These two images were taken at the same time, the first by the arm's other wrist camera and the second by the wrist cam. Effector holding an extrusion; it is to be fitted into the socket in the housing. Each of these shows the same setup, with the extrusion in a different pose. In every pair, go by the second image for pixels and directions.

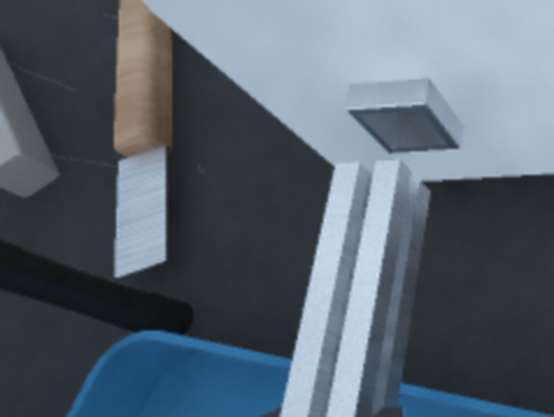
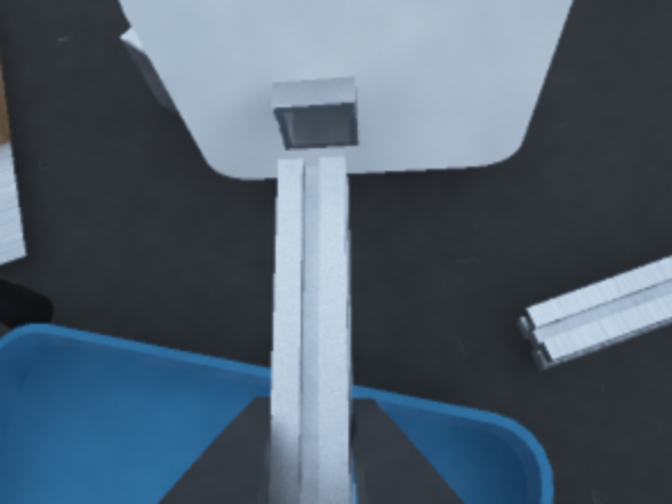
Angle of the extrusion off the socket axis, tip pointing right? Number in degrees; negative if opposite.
0
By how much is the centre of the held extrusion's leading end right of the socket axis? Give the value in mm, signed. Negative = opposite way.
-0.7
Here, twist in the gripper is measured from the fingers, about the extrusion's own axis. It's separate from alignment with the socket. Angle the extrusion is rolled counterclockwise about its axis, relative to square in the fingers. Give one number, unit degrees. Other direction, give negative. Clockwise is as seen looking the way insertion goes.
7
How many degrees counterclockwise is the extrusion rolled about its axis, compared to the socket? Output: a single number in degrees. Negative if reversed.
0
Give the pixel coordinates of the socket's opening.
x=317, y=127
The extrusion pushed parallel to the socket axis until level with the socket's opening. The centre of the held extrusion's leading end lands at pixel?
x=315, y=118
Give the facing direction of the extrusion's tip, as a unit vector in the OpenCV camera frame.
[0.00, -0.93, 0.37]

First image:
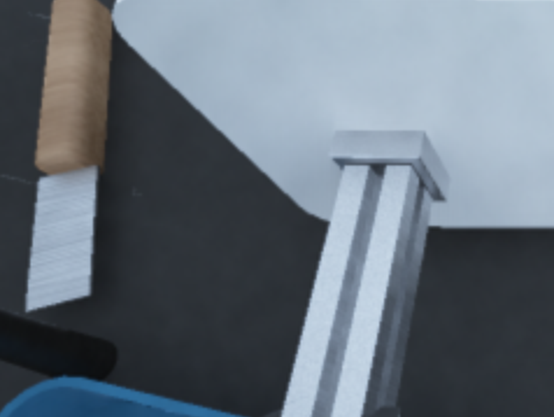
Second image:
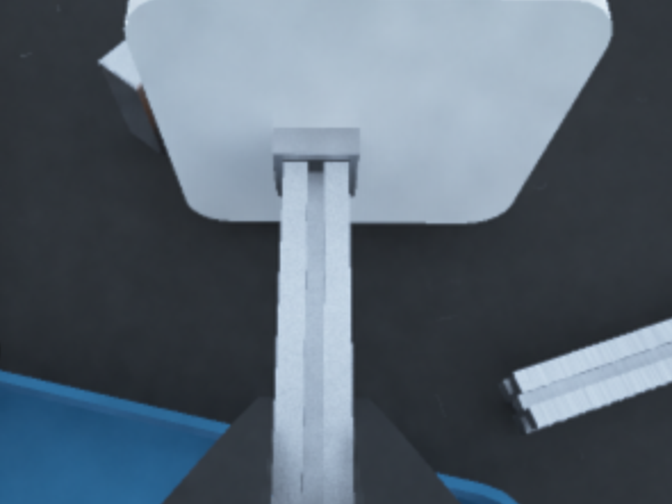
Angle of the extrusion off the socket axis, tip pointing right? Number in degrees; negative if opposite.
0
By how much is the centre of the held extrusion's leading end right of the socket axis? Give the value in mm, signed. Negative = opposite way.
0.0
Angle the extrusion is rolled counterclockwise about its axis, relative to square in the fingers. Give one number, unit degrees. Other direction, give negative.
0
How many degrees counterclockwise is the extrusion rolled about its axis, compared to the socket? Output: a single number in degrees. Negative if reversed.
0
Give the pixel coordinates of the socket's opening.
x=315, y=177
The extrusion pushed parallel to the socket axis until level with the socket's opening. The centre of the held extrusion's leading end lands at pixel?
x=315, y=177
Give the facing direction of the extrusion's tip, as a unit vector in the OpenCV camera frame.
[0.01, -0.91, 0.41]

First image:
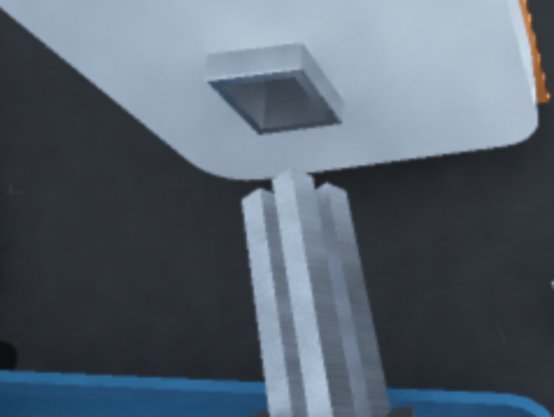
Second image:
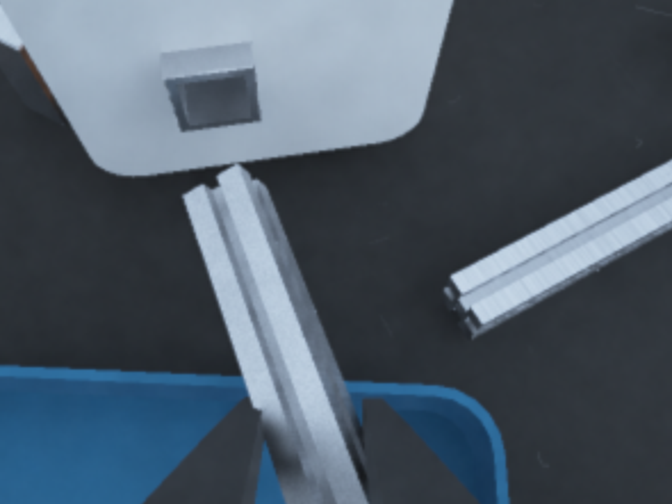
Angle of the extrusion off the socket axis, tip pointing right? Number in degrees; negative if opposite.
-11
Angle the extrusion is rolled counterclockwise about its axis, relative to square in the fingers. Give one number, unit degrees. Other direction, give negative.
23
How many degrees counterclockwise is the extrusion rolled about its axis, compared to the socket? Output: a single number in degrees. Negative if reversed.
23
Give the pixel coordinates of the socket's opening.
x=215, y=101
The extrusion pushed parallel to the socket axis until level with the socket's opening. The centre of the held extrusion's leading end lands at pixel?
x=218, y=132
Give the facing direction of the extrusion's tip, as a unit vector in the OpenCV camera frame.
[-0.35, -0.86, 0.38]
